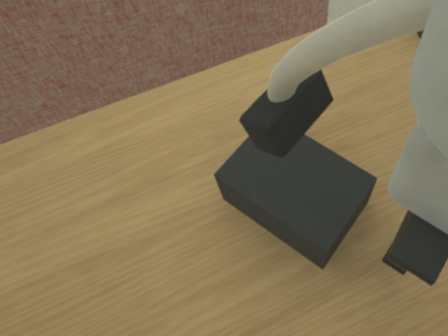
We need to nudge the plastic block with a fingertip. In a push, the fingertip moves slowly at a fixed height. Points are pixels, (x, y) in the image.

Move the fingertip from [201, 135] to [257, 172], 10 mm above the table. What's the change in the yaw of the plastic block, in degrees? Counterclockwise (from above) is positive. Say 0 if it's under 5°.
0
